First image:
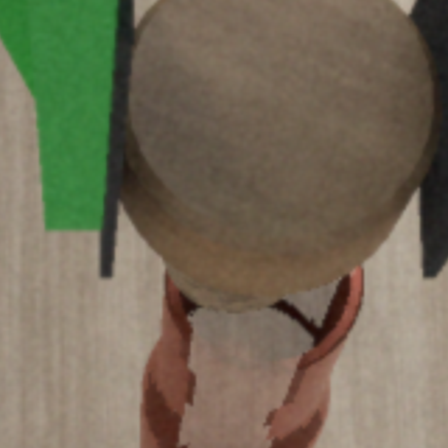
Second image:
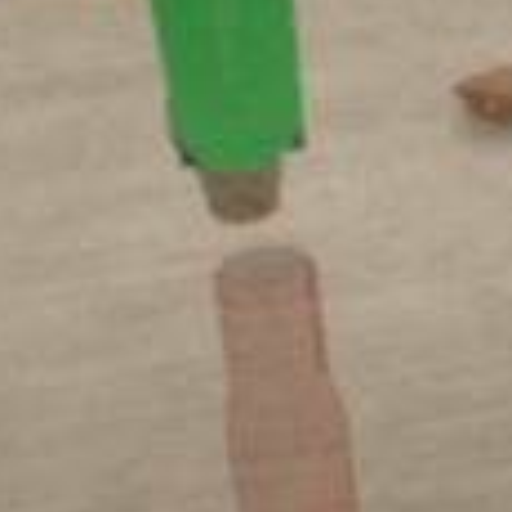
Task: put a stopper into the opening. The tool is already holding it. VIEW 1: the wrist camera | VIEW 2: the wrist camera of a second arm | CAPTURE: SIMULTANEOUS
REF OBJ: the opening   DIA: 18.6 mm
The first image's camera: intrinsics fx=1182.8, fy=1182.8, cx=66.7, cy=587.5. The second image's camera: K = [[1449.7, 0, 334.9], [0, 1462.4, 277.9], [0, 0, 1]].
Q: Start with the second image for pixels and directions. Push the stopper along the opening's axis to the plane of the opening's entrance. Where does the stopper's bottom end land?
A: (253, 260)

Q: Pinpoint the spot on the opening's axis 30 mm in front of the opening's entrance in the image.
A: (244, 132)

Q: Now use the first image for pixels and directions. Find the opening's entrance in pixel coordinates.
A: (264, 279)

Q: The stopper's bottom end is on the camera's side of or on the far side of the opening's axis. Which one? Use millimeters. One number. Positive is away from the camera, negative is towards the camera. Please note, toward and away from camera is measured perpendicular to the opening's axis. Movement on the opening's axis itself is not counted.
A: -3

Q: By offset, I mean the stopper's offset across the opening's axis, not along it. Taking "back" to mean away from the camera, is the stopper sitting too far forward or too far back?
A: too far forward

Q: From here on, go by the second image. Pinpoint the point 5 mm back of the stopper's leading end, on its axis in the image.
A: (242, 184)

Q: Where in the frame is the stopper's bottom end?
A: (245, 206)

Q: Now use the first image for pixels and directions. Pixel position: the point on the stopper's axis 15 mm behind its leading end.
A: (258, 164)

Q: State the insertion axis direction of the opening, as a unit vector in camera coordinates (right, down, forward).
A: [0.06, 0.16, 0.99]

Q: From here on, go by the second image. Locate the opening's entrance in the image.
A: (263, 268)

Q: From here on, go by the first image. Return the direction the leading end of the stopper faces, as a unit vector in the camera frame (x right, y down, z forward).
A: [0.00, 0.16, 0.99]

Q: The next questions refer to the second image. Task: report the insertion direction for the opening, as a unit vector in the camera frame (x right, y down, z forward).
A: [0.10, 0.87, 0.48]

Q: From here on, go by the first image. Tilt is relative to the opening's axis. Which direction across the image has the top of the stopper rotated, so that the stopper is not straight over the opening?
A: Right

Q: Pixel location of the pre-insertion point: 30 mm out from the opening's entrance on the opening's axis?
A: (303, 128)

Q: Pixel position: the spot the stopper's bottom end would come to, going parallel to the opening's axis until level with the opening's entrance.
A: (224, 295)

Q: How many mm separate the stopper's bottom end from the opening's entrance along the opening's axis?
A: 12 mm

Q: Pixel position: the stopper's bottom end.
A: (234, 243)

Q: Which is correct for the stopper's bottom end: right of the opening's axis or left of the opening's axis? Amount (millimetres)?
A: 4 mm left

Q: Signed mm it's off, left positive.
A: 4 mm

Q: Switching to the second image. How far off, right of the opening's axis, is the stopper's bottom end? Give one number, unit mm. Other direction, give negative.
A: -2
